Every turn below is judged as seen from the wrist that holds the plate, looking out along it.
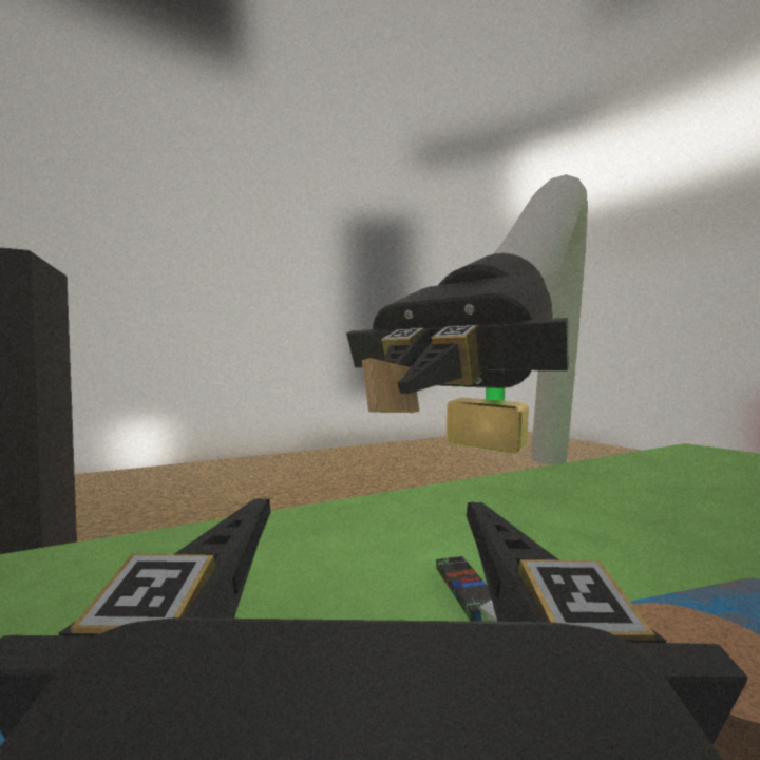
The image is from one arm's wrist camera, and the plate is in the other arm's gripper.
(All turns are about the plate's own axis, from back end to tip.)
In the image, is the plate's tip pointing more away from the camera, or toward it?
toward
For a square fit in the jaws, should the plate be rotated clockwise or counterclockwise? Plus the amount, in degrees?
counterclockwise, 14°
